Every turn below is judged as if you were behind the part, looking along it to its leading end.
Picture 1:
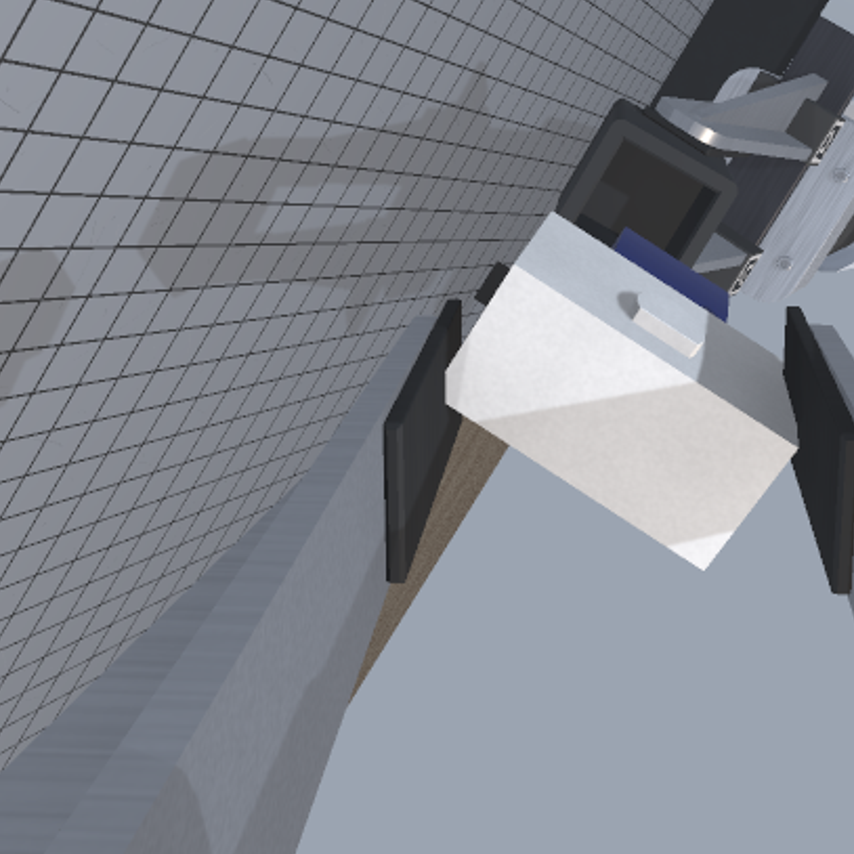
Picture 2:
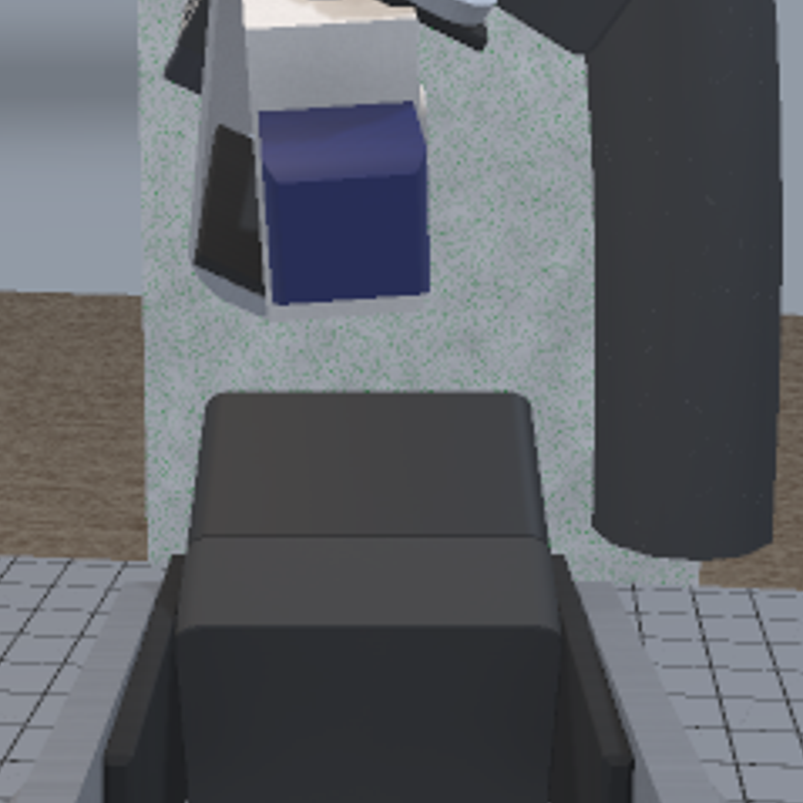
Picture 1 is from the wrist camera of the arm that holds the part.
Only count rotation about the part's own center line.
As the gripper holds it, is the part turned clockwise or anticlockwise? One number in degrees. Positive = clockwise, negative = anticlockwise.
31
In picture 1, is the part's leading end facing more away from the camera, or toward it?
away
